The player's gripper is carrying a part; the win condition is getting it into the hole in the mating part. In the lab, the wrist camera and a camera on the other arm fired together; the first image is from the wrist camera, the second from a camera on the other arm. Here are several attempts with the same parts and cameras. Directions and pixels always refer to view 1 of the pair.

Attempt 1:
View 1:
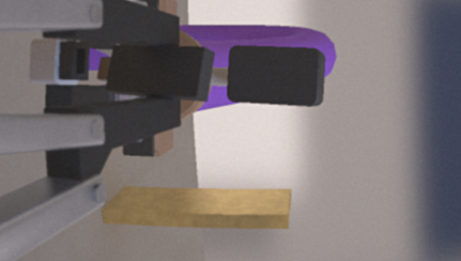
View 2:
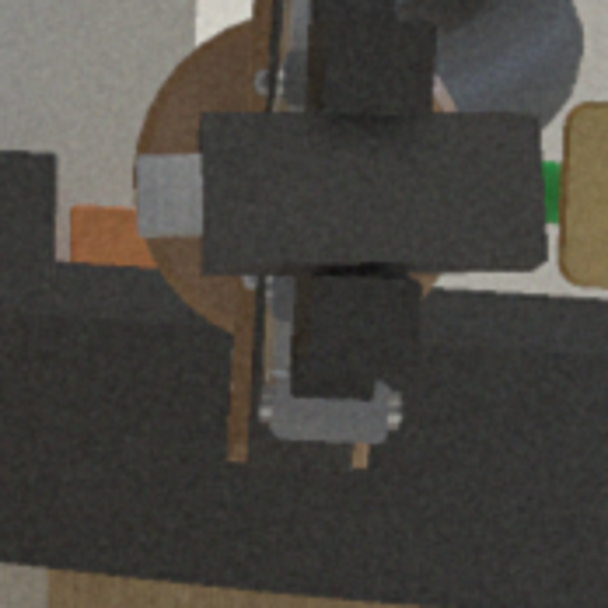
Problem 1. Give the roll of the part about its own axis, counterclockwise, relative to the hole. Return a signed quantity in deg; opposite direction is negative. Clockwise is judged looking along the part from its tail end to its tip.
-11

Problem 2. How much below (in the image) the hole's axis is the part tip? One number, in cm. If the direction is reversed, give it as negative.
0.27

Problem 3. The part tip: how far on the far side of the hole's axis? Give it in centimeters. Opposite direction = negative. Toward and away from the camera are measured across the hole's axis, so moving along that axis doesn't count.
0.21

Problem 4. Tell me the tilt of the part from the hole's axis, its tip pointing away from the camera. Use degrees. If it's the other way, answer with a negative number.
-8

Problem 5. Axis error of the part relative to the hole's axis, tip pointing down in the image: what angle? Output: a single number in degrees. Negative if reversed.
-2
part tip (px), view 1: (100, 68)
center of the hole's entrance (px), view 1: (80, 60)

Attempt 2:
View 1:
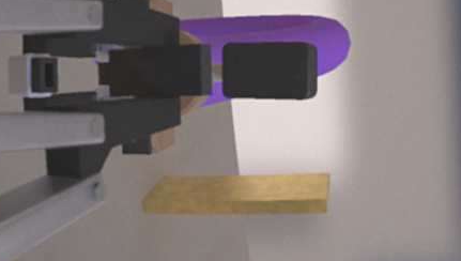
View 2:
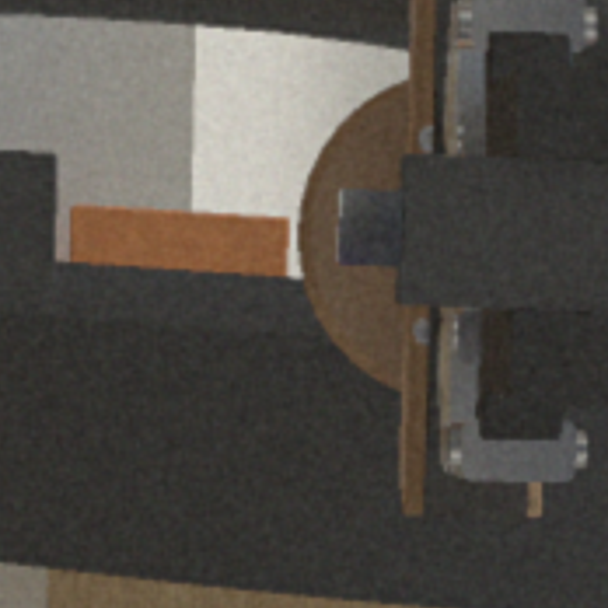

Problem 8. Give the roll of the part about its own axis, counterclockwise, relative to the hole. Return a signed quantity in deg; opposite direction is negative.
0

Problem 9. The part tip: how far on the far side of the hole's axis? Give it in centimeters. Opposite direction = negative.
0.28

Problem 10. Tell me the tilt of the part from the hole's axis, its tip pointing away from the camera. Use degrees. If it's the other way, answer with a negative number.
-13

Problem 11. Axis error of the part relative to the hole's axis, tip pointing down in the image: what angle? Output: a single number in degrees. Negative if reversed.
1
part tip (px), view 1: (100, 73)
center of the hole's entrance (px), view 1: (49, 75)
